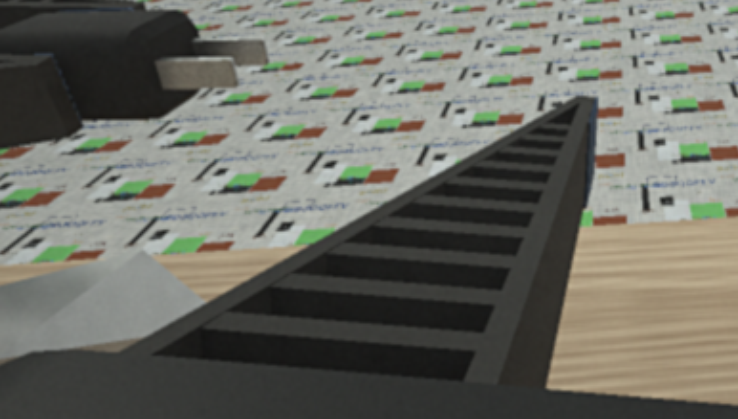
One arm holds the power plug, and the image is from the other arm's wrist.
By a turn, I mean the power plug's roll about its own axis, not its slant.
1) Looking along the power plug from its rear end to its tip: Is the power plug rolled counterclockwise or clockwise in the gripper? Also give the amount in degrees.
5.0 degrees counterclockwise
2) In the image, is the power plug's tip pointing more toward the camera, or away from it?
toward
